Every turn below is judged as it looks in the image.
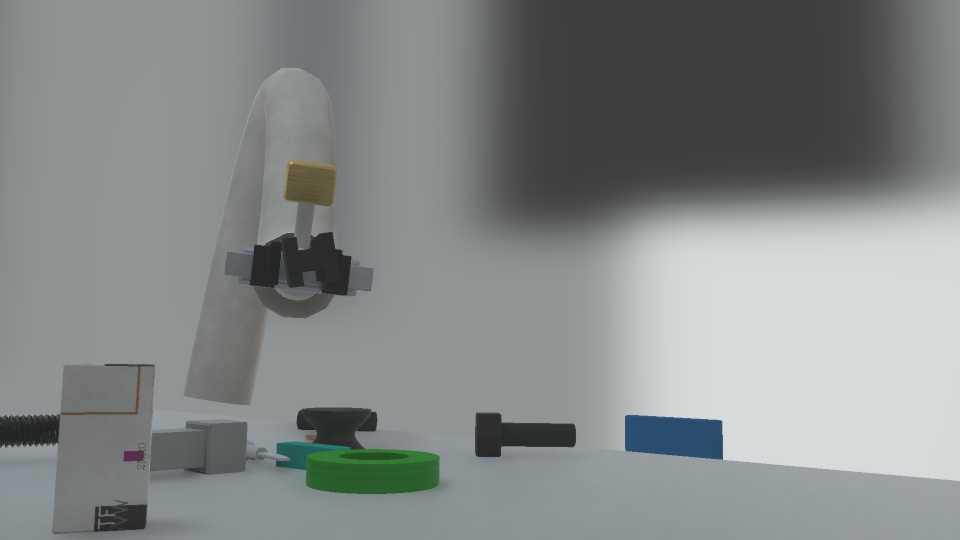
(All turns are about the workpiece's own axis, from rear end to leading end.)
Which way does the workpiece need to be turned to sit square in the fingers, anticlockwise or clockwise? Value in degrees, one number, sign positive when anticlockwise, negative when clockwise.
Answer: -16
